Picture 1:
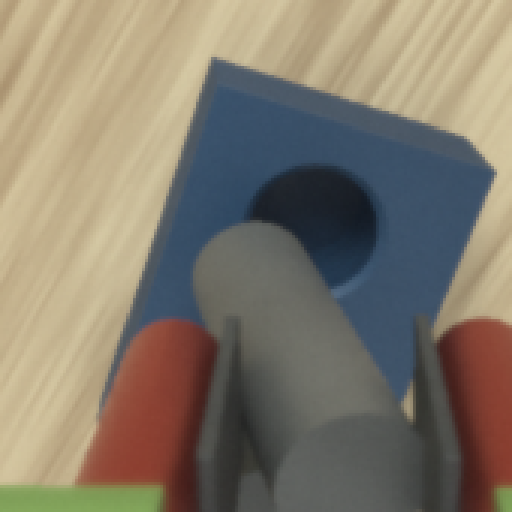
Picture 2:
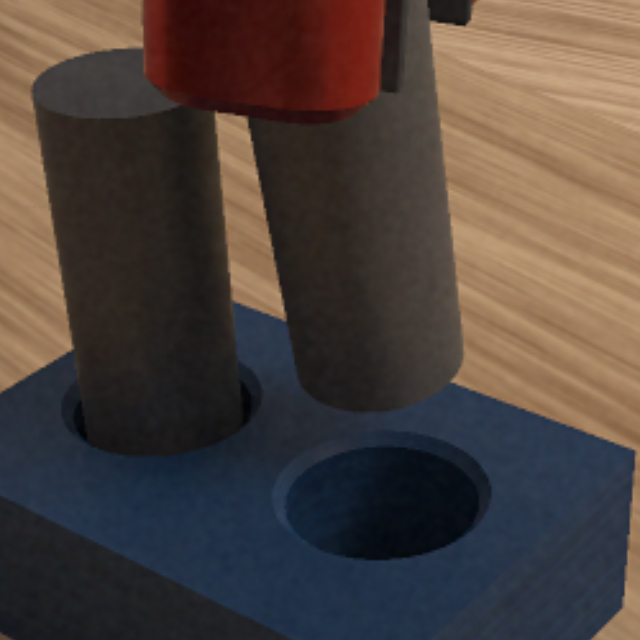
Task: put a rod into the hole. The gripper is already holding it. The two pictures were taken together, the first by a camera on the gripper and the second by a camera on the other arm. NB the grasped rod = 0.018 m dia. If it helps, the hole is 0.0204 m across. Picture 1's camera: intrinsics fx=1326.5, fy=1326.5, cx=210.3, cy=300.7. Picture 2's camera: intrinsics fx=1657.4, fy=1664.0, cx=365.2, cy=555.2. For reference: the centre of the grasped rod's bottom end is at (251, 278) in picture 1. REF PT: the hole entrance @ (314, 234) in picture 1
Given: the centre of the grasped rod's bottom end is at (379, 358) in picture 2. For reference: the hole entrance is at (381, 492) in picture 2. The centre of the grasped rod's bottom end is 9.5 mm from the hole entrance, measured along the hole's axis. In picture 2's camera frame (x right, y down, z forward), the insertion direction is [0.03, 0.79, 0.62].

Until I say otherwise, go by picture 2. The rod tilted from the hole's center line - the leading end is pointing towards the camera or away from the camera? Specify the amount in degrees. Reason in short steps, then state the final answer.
If it were straight, the rod would be seen about 59° from end-on
It's seen about 53° from end-on
Its back end leans 59 - 53 = 6° towards the camera, so its leading end points away from the camera
=> 6 degrees away
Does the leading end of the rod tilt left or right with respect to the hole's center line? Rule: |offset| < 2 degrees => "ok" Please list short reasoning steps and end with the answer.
Leading end at (379, 358)
20 mm back along its center line: (355, 194)
If it were straight, that would be at (374, 183)
The difference has a component of 19.3 px left
At about 10.19 px/mm, that's 19.3 / 10.19 = 1.9 mm
Its back end leans asin(1.9 / 20) = 5° that way, so its leading end points right
=> Right
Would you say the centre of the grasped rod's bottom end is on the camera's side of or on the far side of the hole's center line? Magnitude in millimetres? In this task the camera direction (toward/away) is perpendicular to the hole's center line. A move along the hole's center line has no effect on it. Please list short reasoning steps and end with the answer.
Picture 2: leading end at (379, 358), hole at (381, 492)
Picture 1: leading end at (251, 278), hole at (314, 234)
Let g be the gap along the axis, d the offset away from picture 2's camera, and s the offset to the right in picture 2
s ≈ 0.2 mm
In picture 2 it looks 14.1 mm out along the axis: 0.81 g + 0.59 d = 14.1
In picture 1 it looks -10.9 mm across the axis (right is positive): -1.0 d = -10.9
Solving: g = 9.5 mm, d = 10.9 mm
=> 10.9 mm to the far side
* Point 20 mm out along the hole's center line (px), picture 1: (330, 279)
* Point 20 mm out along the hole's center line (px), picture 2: (376, 324)
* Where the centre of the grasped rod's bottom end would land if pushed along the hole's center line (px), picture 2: (382, 433)
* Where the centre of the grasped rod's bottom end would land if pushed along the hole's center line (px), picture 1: (247, 257)
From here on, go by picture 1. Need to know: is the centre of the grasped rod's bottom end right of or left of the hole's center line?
Left
